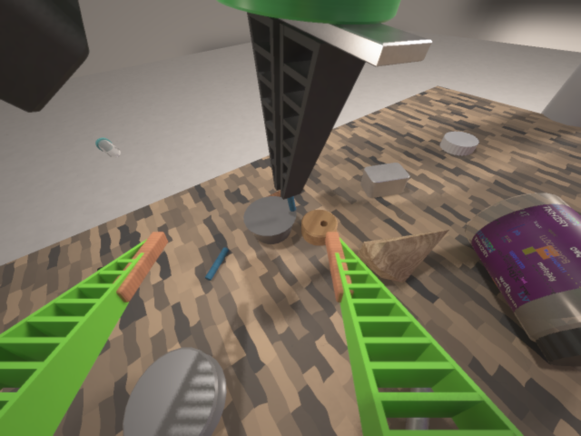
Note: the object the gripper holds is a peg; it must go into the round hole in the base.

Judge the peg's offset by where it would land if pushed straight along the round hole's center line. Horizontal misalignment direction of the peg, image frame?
left

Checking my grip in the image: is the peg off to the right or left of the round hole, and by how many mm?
Left, 30.6 mm

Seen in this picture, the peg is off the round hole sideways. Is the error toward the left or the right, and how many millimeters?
Toward the left, 30.6 mm

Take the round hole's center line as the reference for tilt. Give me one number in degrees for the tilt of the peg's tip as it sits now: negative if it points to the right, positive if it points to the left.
-6°

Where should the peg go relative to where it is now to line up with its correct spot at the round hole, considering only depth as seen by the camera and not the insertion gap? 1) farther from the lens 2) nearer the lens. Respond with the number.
2
